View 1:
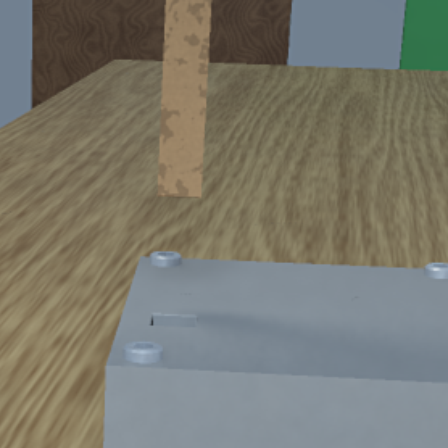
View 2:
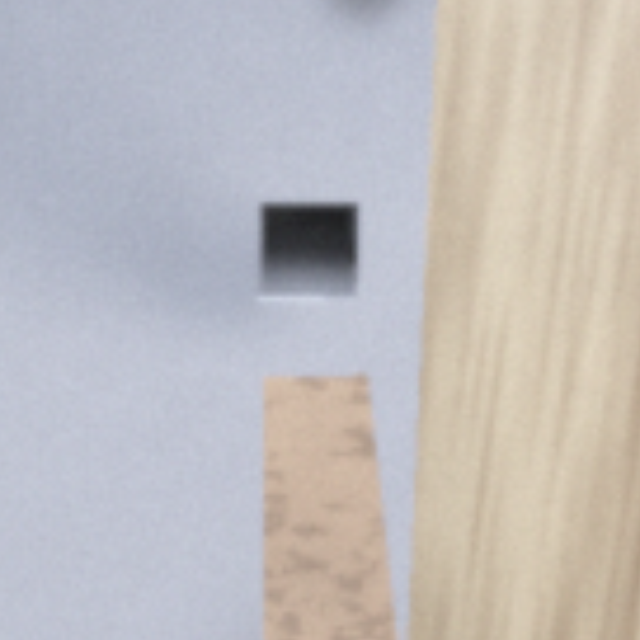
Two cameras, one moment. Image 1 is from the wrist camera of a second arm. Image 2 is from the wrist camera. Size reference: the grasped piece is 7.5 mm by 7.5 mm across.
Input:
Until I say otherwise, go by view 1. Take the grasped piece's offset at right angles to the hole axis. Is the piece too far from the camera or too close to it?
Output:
Too far from the camera, by 5.8 mm.
